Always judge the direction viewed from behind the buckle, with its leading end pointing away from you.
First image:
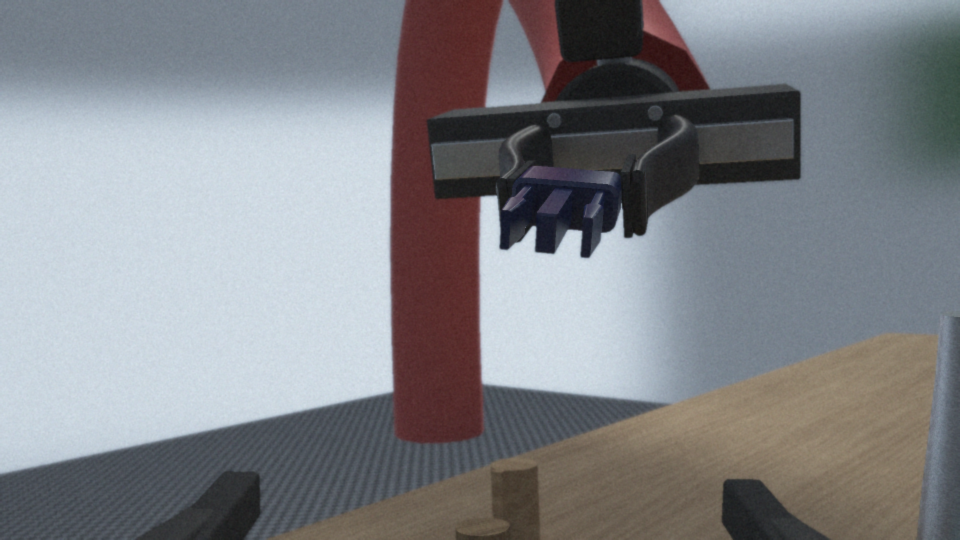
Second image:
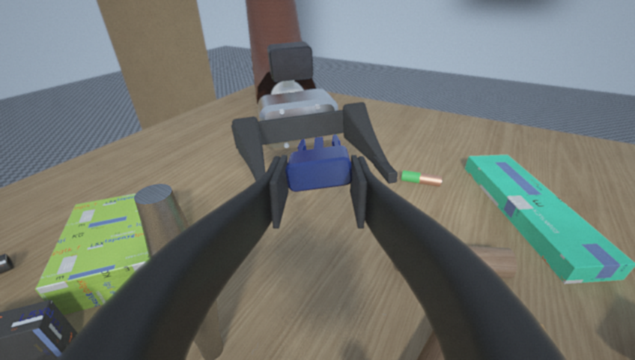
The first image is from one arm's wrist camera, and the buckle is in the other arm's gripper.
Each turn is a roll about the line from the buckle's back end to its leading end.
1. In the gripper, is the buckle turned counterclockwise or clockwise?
counterclockwise
